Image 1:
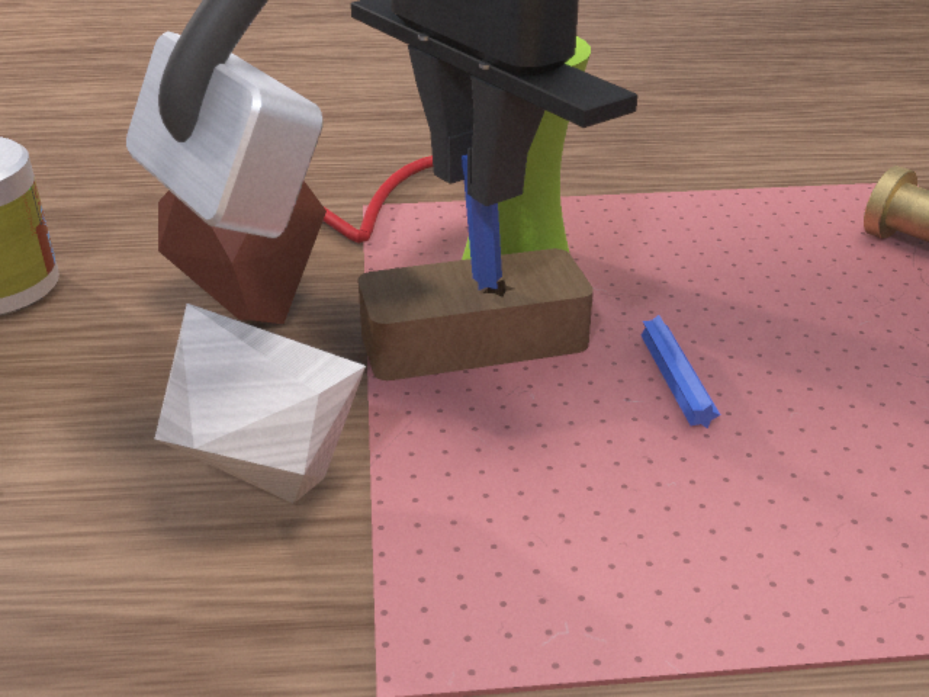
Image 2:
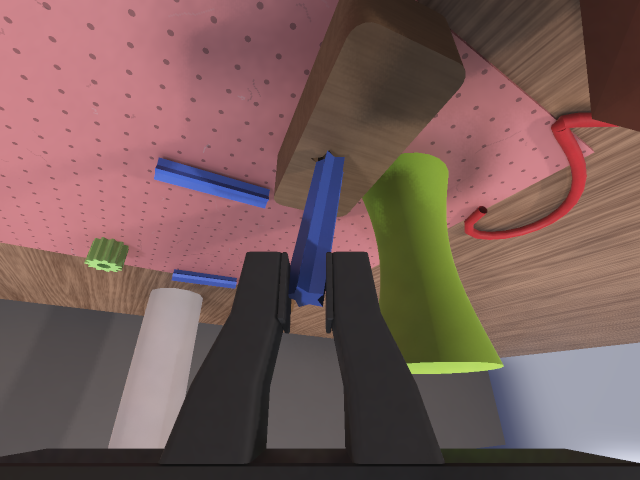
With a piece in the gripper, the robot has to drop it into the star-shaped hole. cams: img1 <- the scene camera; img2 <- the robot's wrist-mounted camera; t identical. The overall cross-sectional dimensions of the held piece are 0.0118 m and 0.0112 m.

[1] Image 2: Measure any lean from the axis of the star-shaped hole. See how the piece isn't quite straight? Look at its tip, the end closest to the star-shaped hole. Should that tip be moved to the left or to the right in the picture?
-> Left
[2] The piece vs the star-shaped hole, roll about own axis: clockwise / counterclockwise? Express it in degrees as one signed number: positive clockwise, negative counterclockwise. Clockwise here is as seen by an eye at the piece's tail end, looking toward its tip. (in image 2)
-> -22
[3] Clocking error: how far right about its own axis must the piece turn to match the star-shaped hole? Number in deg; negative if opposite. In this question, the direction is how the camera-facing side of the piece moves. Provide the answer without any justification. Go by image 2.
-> 22
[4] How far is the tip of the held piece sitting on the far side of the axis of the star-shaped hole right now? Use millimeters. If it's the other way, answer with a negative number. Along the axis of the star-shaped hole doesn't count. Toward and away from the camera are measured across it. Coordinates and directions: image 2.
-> -4
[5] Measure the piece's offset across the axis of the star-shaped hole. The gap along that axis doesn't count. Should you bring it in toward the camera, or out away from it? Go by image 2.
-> Out away from it
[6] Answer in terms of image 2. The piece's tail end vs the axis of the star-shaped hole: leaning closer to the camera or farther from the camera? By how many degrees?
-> 12° closer
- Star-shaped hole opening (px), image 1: [497, 288]
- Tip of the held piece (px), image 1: [487, 280]
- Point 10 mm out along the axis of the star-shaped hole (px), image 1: [498, 266]
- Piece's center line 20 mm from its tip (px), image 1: [484, 243]
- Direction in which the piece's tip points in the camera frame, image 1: [0.07, 0.67, 0.74]
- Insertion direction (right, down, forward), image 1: [0.00, 0.82, 0.57]
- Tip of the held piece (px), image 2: [331, 163]
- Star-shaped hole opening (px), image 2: [327, 162]
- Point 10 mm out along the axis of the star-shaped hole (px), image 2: [327, 181]
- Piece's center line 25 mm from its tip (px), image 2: [322, 207]
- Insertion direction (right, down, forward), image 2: [0.00, -0.88, 0.47]
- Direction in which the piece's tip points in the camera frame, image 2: [0.14, -0.76, 0.63]
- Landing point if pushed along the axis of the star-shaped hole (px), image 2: [331, 156]
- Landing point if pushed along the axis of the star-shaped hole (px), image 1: [487, 289]
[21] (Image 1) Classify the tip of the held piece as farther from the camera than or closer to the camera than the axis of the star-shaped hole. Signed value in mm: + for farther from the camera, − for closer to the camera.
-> -1
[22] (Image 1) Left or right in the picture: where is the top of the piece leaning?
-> Left
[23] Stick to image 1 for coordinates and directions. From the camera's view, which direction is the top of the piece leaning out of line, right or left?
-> Left
